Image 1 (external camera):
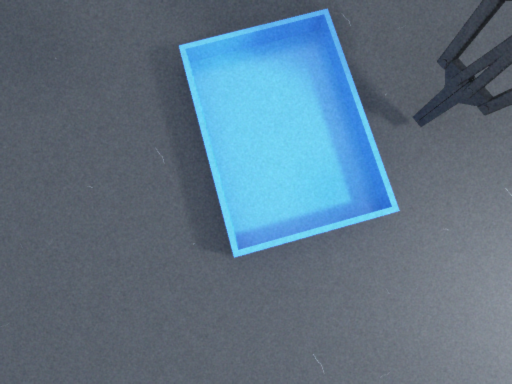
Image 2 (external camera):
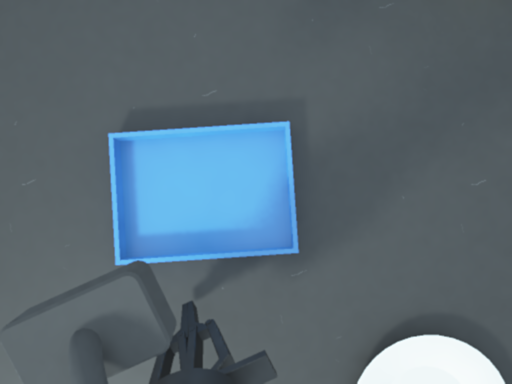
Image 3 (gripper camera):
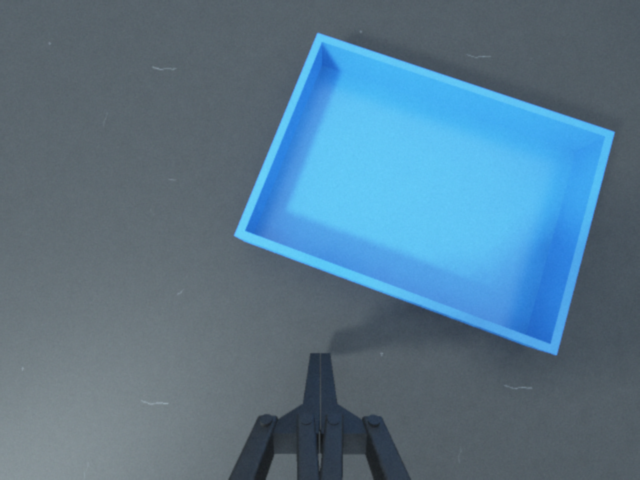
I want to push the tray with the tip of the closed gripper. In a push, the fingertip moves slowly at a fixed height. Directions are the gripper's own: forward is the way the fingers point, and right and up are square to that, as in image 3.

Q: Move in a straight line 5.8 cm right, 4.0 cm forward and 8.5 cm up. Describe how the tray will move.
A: It slides along with almost no turn.

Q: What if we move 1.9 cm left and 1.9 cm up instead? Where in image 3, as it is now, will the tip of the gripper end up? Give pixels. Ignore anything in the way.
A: (282, 328)

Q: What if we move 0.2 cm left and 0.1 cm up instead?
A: (315, 359)
